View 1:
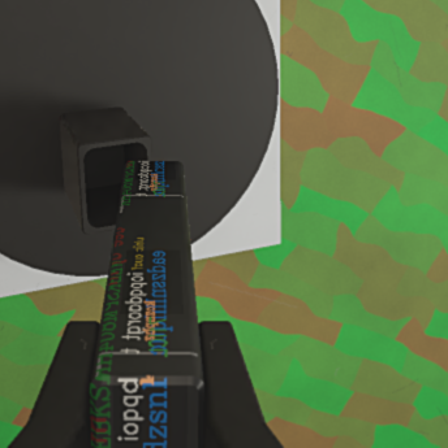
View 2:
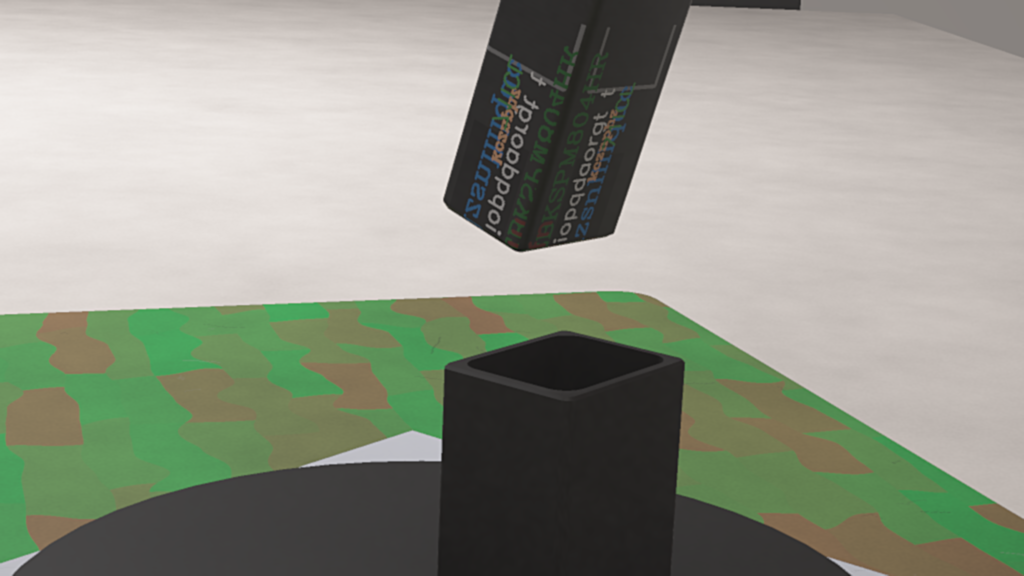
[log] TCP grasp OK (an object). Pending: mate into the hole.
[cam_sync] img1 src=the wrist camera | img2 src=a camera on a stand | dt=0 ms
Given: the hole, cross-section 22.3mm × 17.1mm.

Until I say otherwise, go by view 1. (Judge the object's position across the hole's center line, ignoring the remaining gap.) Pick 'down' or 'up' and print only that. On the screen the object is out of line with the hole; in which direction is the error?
up
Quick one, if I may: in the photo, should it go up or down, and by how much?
Down, 3 mm
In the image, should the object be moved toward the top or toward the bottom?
Bottom
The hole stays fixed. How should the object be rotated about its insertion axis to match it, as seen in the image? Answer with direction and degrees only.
counterclockwise 2 degrees
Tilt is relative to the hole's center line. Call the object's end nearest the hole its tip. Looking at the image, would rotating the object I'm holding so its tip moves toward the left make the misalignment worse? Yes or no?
No
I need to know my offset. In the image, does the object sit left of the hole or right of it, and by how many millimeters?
Right of it, 5 mm
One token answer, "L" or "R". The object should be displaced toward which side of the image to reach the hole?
L
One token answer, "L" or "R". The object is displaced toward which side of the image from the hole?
R
